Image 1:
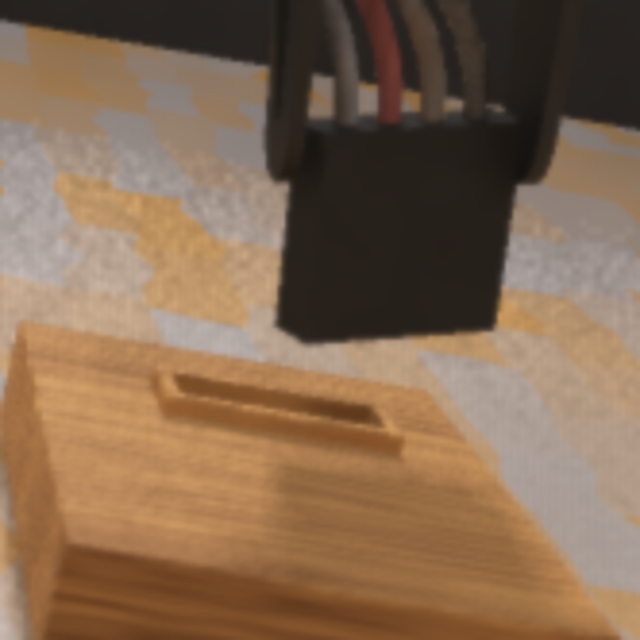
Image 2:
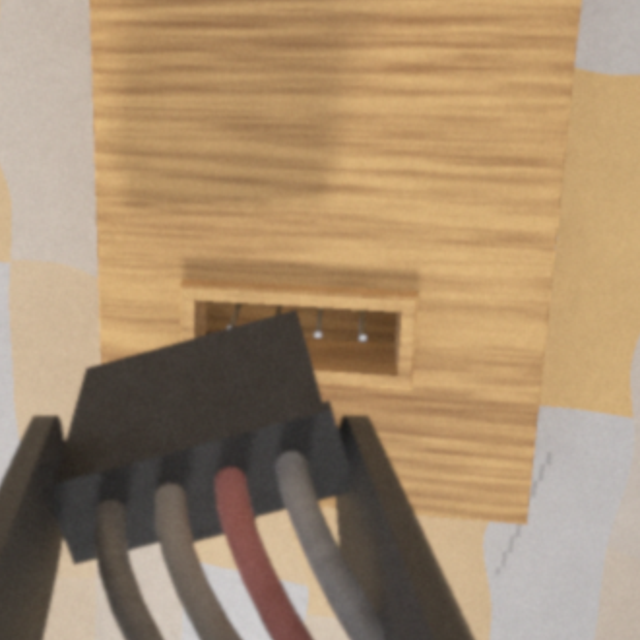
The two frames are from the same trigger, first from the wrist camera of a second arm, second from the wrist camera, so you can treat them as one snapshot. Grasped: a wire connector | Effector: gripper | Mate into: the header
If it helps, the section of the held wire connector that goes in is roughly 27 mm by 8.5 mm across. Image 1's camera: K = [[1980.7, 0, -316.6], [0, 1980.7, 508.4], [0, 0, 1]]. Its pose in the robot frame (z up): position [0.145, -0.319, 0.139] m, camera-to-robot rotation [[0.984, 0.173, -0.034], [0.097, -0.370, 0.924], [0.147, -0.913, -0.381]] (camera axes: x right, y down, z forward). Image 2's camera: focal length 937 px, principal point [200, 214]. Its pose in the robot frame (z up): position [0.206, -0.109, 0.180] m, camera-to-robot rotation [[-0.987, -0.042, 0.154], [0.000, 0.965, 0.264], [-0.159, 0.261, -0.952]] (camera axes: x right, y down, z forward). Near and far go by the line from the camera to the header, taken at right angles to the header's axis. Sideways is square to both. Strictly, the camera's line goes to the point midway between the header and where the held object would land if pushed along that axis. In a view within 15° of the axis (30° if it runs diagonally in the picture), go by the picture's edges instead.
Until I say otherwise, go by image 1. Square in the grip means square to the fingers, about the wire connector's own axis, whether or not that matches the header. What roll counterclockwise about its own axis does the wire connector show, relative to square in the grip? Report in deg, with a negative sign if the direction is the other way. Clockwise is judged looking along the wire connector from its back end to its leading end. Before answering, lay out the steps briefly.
Across its leading end, its midline runs from [289, 336] to [477, 323]
Square in the fingers, that would run from [279, 328] to [489, 331]
So it's rolled about 17° counterclockwise
Answer: +17
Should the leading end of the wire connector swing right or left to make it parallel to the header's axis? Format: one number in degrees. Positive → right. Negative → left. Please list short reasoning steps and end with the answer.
Leading end at [384, 329]
20 mm back along its center line: [402, 180]
If it were straight, that would be at [428, 182]
The difference has a component of 24.9 px left
At about 8.18 px/mm, that's 24.9 / 8.18 = 3.0 mm
Its back end leans asin(3.0 / 20) = 9° that way, so its leading end points right
Answer: -9
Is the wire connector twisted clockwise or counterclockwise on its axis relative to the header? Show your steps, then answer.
Across its leading end, its midline runs from [289, 336] to [477, 323]
Matched to the header, that would run from [279, 328] to [489, 331]
So it's rolled about 17° counterclockwise
Answer: Counterclockwise
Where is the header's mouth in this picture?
[277, 399]
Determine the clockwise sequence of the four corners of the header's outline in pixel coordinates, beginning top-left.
[170, 371], [372, 406], [387, 428], [179, 393]
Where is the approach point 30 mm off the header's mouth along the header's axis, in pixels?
[338, 182]
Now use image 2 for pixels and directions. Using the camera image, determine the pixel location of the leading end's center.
[200, 368]
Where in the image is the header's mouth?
[295, 337]
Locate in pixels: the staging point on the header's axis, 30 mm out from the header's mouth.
[276, 449]
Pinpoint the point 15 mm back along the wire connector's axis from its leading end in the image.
[200, 426]
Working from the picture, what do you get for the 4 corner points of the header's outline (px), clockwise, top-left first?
[193, 299], [402, 311], [398, 376], [193, 362]
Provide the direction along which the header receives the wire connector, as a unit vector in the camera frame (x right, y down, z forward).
[0.16, -0.26, 0.95]
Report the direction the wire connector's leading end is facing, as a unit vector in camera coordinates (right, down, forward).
[0.00, -0.26, 0.97]
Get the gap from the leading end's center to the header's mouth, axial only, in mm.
12.0 mm
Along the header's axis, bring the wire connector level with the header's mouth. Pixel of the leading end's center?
[214, 331]
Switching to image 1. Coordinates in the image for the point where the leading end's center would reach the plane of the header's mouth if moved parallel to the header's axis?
[358, 414]
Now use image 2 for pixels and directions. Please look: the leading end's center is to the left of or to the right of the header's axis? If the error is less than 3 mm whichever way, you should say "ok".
Left
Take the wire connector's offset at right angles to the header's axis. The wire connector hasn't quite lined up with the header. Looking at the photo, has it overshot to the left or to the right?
It has overshot to the left.
